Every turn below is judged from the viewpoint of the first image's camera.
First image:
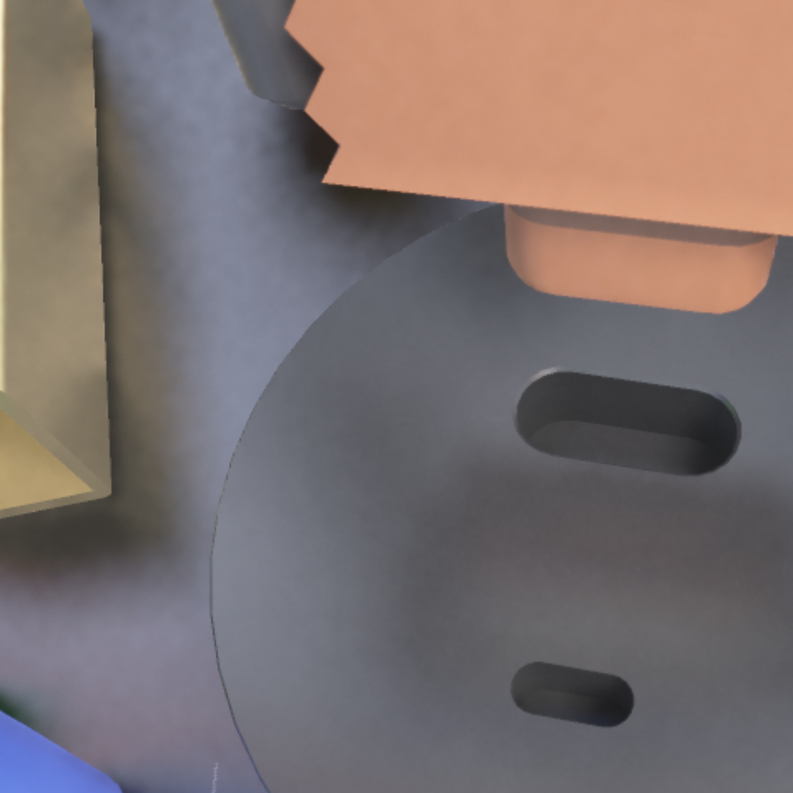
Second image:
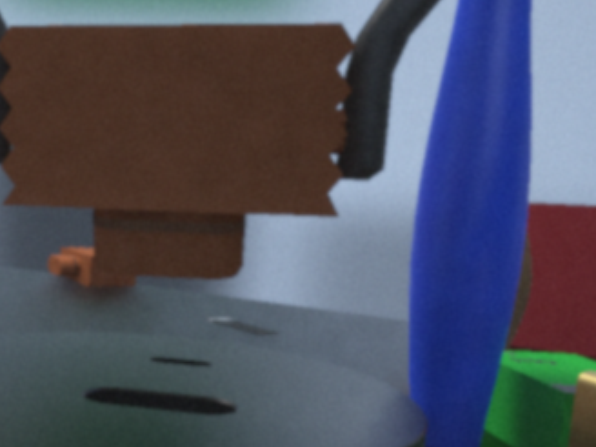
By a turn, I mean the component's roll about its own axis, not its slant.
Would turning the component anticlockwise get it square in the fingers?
Yes
